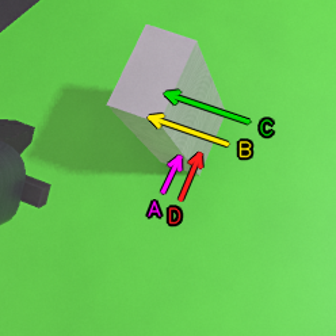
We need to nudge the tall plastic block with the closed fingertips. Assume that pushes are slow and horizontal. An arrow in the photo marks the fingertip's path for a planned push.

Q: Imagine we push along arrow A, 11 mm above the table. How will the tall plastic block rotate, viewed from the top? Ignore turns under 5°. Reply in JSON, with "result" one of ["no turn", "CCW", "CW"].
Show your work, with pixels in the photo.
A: The push goes from (163, 191) to (179, 157).
In the photo, it goes mostly up.
The center of mass is at (176, 109). Projected to the push's height, it's at (190, 132).
The push's line passes through the center of mass.
Pushing up, through the center of mass, slides it with almost no turn.
Answer: {"result": "no turn"}
